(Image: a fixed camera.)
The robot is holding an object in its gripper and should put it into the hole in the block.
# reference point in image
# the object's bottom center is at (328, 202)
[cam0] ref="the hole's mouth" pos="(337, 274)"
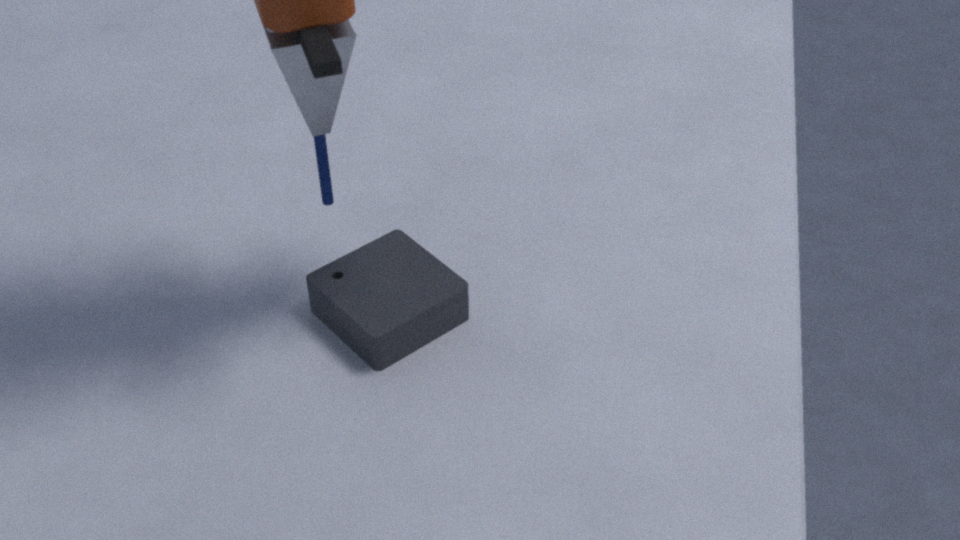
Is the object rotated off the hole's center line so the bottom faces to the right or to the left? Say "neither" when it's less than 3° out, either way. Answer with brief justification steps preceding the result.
Bottom at (328, 202)
30 mm back along its center line: (320, 140)
If it were straight, that would be at (320, 140)
The difference has a component of 0.0 px to the right
At about 2.58 px/mm, that's 0.0 / 2.58 = 0.0 mm
Its upper end leans asin(0.0 / 30) = 0° that way
So: neither
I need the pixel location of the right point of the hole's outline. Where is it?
(343, 274)
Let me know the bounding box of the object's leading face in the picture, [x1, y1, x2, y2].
[322, 198, 333, 205]
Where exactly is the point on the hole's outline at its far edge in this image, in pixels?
(336, 271)
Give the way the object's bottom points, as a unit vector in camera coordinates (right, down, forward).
[0.01, 0.76, 0.65]
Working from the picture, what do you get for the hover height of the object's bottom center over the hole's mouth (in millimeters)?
39.6
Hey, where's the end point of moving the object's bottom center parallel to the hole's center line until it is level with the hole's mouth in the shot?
(337, 275)
